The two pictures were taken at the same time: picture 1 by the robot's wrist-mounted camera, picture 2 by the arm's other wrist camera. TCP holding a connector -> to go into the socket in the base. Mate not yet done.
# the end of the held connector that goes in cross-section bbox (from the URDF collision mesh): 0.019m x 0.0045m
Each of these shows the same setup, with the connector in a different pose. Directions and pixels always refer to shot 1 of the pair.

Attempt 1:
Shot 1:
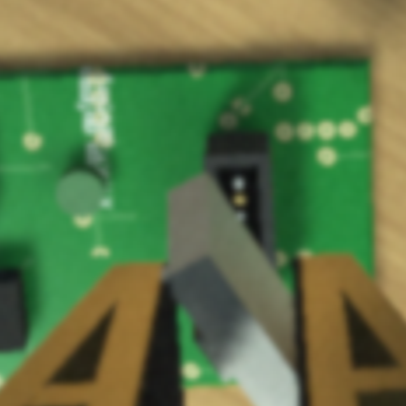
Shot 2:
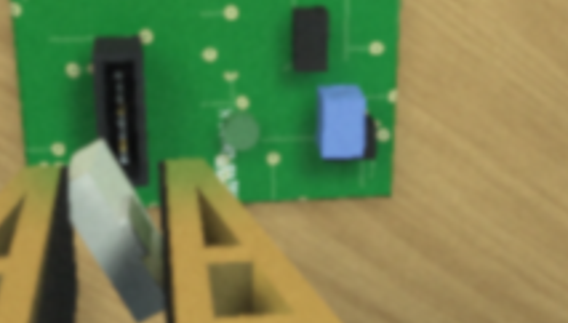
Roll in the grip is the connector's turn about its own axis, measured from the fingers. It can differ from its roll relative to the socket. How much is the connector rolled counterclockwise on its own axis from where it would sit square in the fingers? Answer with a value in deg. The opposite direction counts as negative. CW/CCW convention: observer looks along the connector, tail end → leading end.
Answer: 28
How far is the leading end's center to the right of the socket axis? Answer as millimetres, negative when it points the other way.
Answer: -1
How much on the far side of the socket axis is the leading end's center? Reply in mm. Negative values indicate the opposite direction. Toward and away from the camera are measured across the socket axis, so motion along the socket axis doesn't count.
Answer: -6

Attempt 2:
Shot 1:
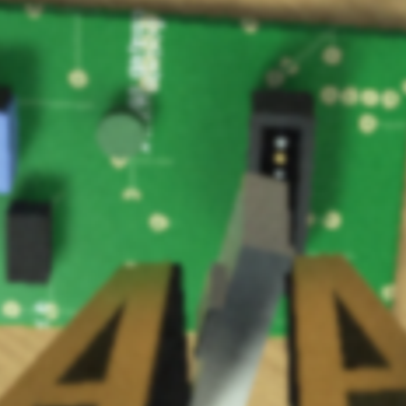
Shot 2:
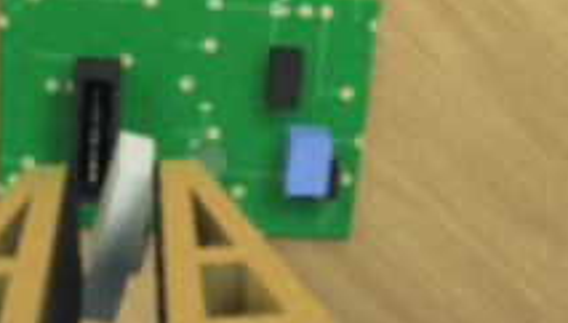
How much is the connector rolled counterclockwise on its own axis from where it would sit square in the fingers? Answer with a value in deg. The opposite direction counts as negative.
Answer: -19
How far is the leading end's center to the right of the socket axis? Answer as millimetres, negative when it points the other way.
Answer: -4
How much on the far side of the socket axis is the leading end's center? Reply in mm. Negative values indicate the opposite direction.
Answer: -2

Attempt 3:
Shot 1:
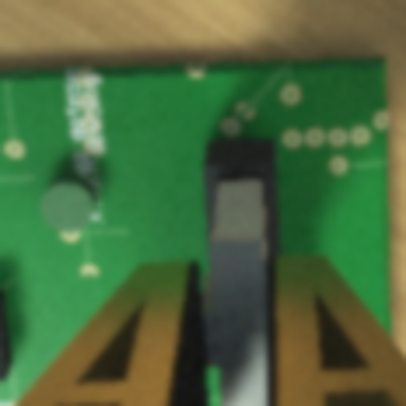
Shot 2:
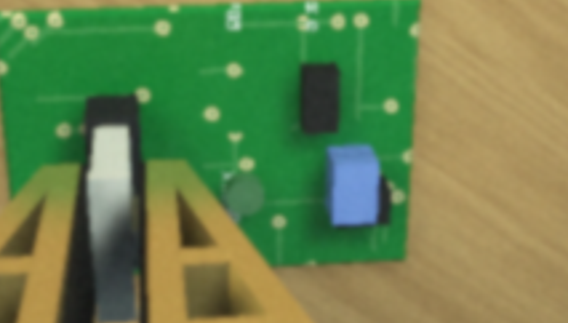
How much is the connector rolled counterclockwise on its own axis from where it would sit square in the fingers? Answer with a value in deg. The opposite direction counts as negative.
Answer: 0
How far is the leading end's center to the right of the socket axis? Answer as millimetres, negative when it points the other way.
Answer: 0
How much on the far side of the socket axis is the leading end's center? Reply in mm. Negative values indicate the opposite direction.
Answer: 0

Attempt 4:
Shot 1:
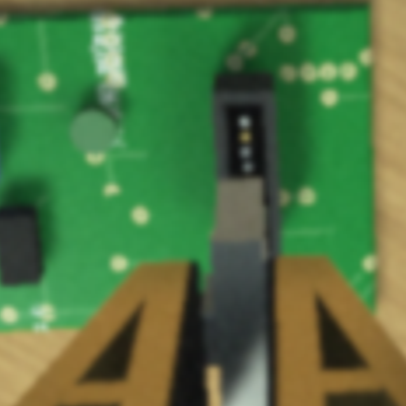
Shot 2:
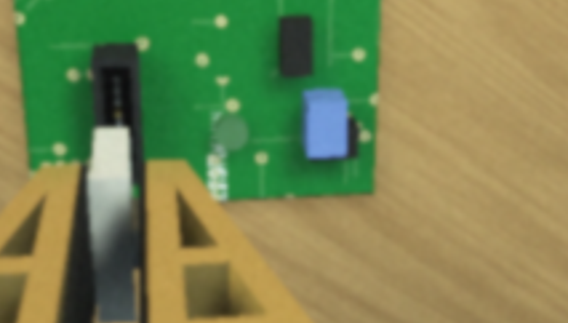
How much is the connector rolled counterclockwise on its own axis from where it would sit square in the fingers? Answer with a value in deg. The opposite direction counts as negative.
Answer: 0
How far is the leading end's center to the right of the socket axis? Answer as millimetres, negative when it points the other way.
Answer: 0
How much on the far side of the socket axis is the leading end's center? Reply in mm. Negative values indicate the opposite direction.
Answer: 0
